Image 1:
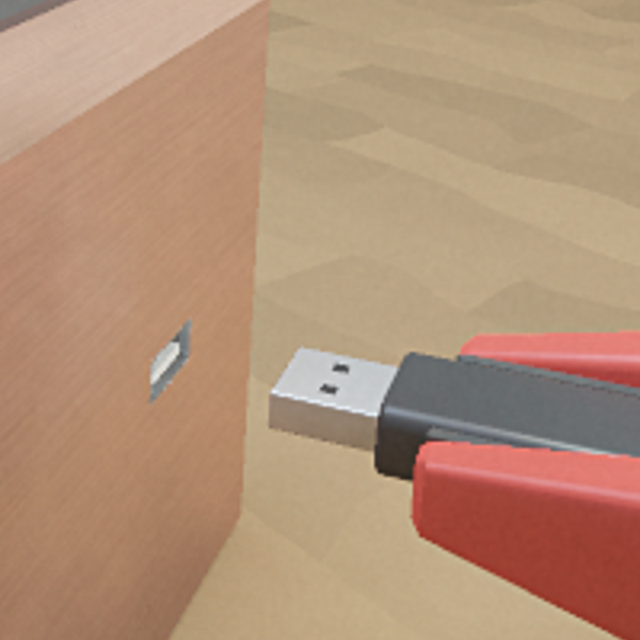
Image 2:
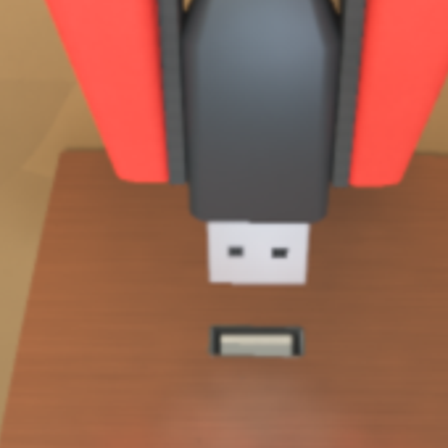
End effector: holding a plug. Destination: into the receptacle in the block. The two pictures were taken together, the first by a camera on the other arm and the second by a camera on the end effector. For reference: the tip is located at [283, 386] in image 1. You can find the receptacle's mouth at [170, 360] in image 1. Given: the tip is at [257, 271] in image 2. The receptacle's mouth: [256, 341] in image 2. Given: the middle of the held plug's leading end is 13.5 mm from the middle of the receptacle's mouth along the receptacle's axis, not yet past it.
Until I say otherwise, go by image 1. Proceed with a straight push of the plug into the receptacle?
Yes. It's lined up and straight, so slide it straight in.
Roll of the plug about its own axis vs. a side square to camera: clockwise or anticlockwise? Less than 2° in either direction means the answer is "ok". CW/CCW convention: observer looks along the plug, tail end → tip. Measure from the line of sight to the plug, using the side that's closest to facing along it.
anticlockwise
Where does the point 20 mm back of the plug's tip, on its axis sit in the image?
[466, 426]
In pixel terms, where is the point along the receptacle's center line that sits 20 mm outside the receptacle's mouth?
[341, 397]
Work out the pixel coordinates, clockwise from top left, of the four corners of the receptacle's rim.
[190, 319], [188, 357], [150, 403], [151, 363]
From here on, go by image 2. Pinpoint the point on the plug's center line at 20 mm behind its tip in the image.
[259, 148]
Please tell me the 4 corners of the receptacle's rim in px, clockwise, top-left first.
[211, 326], [302, 327], [302, 356], [209, 354]
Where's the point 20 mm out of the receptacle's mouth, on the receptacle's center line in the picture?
[257, 235]
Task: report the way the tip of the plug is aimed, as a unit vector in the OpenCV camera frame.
[0.00, 0.62, 0.78]
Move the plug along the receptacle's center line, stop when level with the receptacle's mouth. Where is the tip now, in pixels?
[256, 340]
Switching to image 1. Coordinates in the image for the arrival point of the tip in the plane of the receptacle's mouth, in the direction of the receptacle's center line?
[170, 361]
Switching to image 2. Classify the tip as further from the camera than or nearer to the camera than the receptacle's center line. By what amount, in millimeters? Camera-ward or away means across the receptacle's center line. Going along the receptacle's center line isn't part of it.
further, 0.2 mm
